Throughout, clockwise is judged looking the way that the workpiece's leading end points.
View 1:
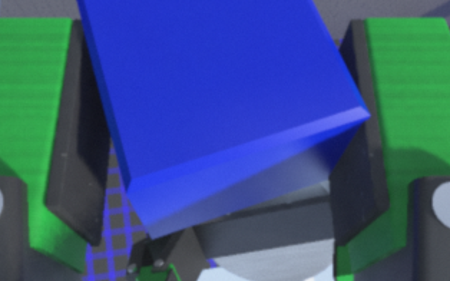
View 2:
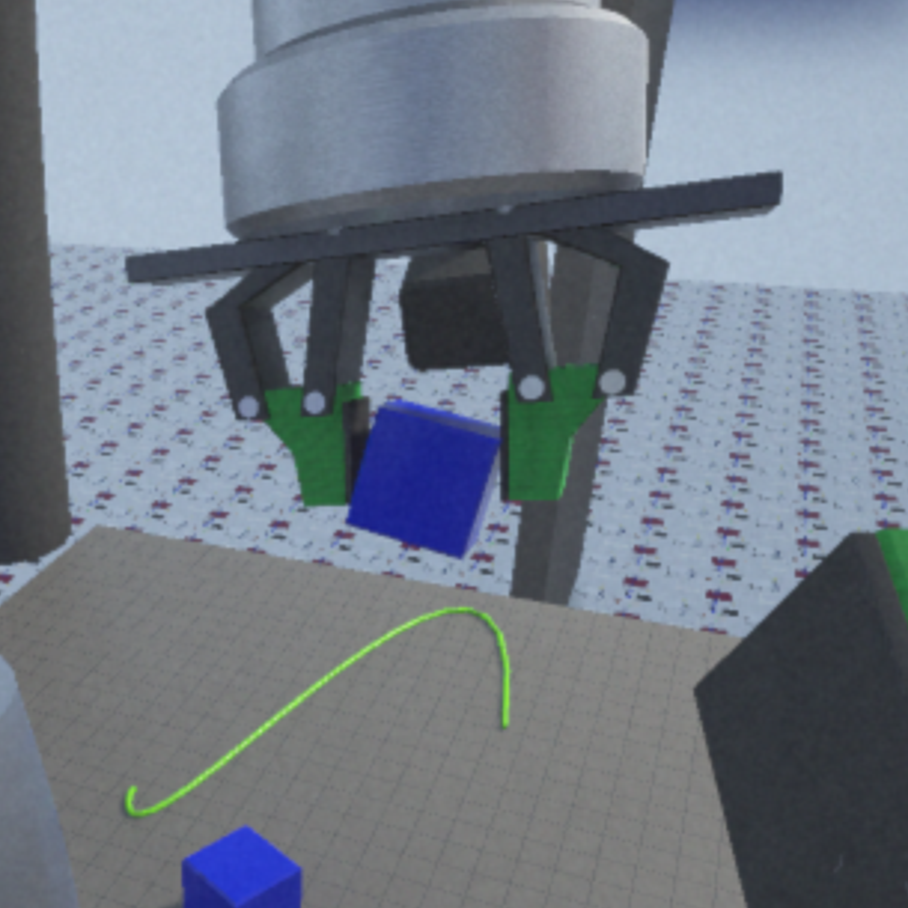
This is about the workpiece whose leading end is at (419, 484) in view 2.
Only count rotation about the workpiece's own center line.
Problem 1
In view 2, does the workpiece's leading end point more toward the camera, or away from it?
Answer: toward

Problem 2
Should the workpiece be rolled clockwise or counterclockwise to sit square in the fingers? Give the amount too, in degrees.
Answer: clockwise, 18.5°

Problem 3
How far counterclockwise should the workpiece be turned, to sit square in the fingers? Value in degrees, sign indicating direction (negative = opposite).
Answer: -18.5
